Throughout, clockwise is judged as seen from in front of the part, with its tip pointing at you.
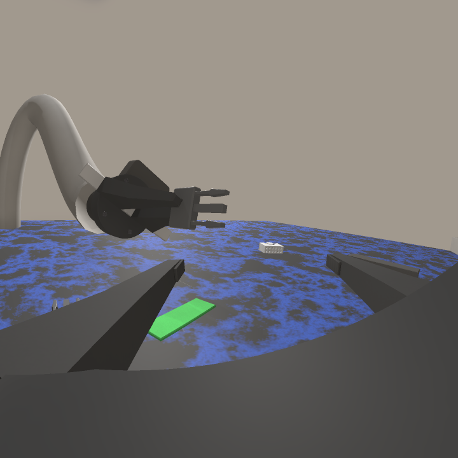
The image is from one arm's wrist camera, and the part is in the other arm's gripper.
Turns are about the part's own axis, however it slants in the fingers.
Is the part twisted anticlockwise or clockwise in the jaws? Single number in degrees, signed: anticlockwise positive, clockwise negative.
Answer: 24
